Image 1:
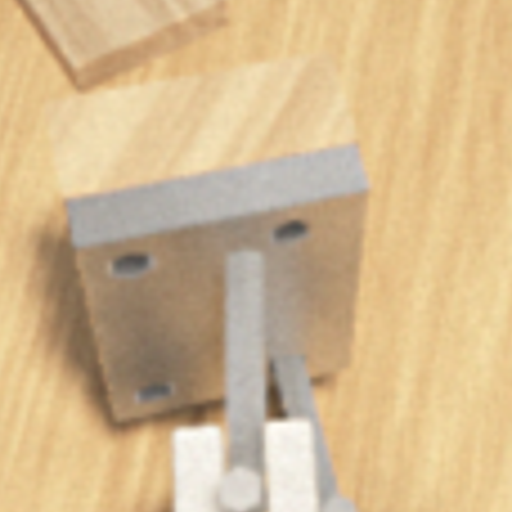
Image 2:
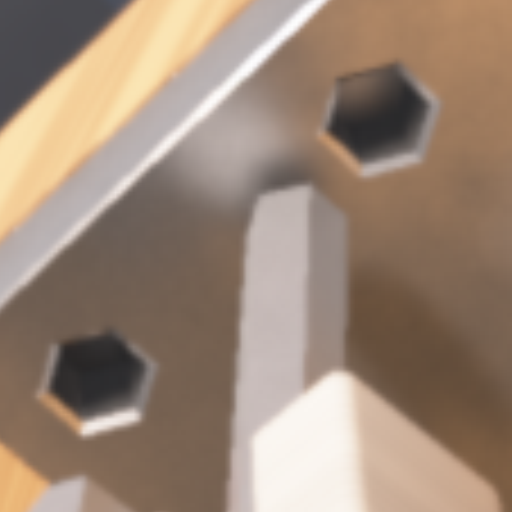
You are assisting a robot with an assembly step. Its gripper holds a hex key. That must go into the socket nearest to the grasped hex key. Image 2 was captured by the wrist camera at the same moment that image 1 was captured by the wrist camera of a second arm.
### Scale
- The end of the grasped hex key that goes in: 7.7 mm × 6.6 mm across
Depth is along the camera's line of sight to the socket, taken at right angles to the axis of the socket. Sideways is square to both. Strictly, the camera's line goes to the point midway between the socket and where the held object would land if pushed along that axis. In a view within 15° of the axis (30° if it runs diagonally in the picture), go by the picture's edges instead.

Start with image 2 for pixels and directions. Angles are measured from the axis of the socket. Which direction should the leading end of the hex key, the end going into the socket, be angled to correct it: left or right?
left
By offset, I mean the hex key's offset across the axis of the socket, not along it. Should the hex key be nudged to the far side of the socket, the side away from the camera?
No
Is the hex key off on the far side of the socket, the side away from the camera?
Yes
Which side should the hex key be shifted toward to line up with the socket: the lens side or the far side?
the lens side
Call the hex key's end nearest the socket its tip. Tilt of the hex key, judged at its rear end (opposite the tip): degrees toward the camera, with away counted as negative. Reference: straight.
-5°
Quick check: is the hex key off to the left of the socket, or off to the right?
It's off to the left.
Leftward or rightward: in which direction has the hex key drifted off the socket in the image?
Leftward
